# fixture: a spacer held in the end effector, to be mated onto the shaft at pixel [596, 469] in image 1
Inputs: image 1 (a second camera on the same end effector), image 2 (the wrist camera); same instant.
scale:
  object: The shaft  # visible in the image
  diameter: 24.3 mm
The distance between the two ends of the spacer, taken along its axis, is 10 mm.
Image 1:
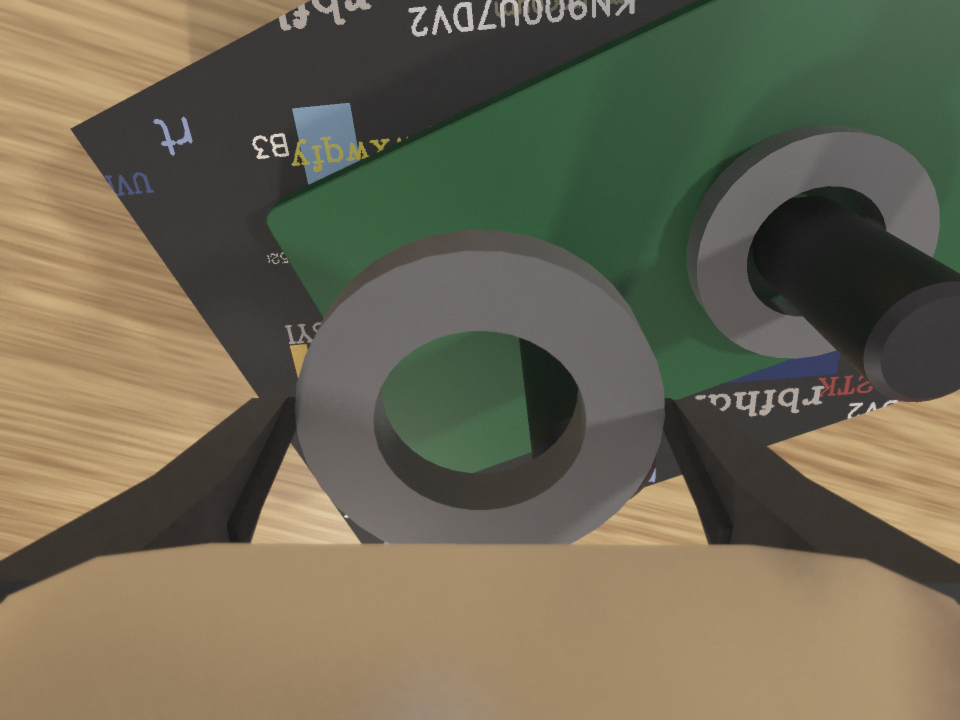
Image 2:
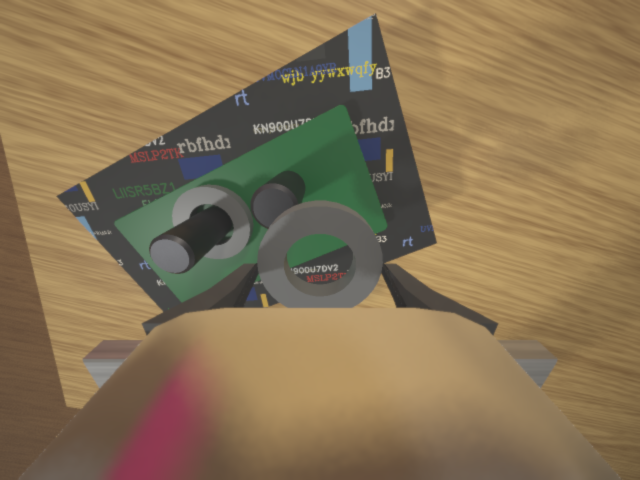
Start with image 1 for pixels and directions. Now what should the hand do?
Shift the spacer 18.8 mm to the right and 25.4 mm away from the viewer. Then guide it straight on.
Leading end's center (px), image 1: (479, 394)
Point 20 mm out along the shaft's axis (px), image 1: (614, 541)
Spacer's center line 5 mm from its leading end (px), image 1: (479, 409)
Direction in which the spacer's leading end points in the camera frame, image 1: [0.00, -0.46, 0.89]
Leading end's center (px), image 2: (320, 256)
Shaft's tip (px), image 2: (273, 209)
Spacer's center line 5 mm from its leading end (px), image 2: (320, 261)
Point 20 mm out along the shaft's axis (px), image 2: (264, 222)
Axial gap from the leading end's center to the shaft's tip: 8.5 mm
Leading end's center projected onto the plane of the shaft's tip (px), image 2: (320, 249)
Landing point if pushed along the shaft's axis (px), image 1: (479, 369)
